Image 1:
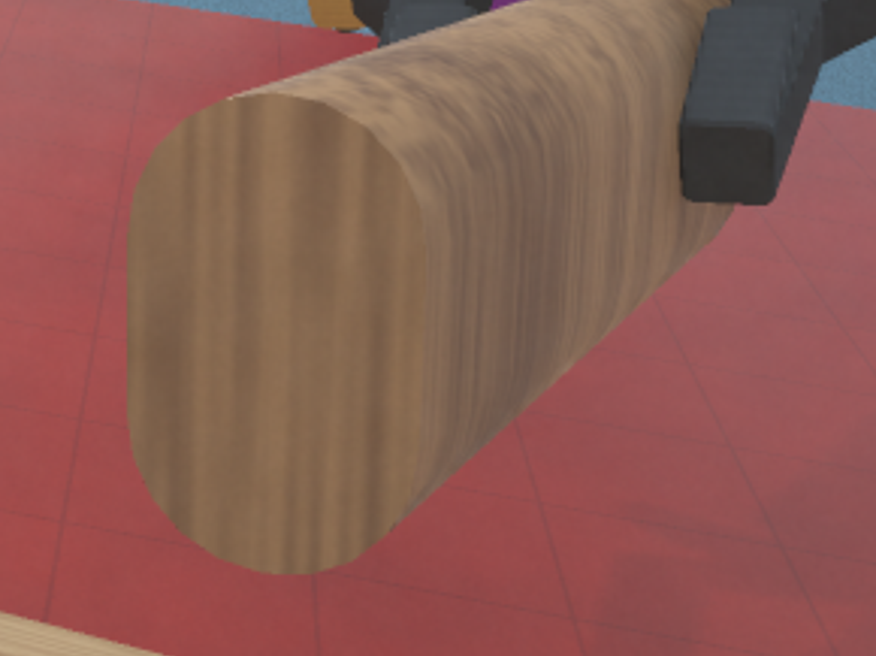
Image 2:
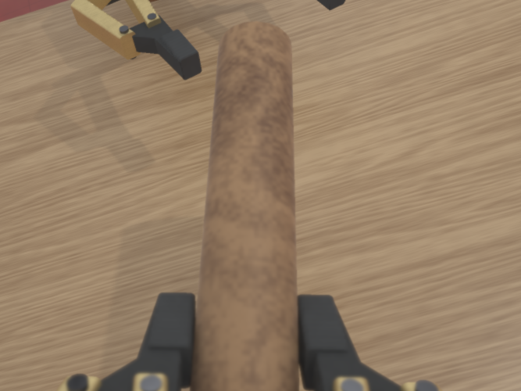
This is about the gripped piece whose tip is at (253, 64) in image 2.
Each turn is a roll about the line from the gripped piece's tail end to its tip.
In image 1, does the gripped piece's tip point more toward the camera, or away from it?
toward
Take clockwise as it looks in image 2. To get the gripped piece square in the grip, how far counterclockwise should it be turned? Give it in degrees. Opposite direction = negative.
0
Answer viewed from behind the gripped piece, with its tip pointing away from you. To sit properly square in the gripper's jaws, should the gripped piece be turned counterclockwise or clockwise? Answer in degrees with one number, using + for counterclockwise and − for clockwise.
0
